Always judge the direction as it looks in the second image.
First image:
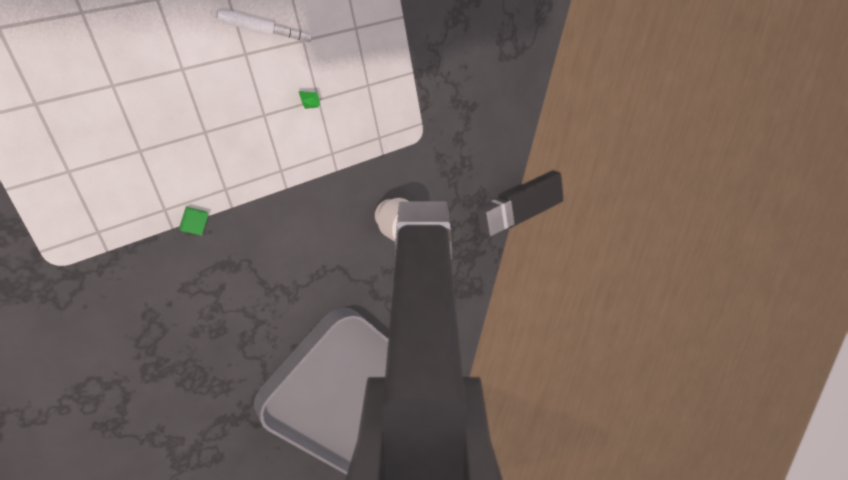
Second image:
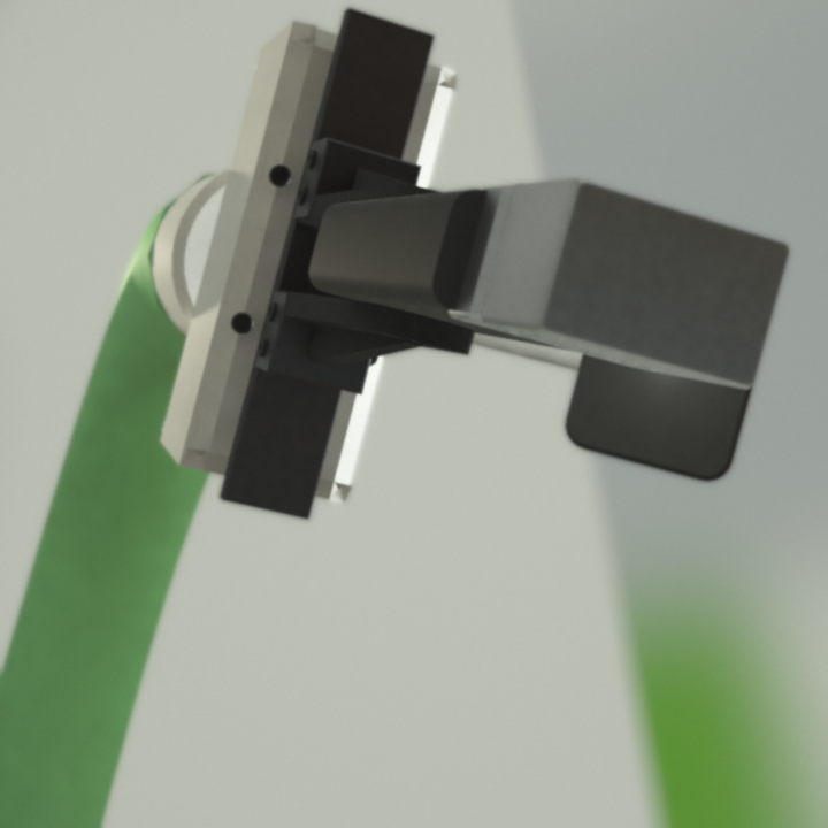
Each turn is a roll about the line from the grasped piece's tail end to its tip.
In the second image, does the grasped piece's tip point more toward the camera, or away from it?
toward
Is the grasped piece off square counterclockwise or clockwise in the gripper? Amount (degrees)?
0 deg
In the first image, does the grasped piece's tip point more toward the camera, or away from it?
away
